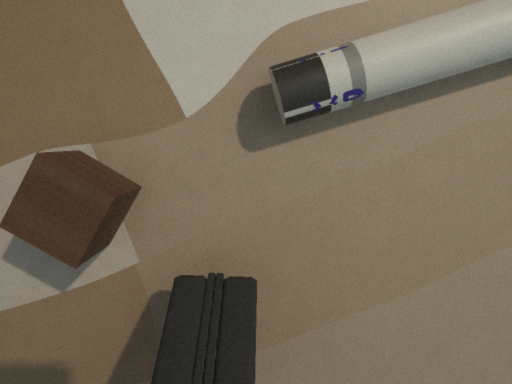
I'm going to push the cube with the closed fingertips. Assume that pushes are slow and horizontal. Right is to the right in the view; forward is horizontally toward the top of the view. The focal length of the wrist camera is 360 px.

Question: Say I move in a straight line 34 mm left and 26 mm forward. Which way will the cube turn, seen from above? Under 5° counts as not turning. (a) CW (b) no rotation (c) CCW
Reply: c
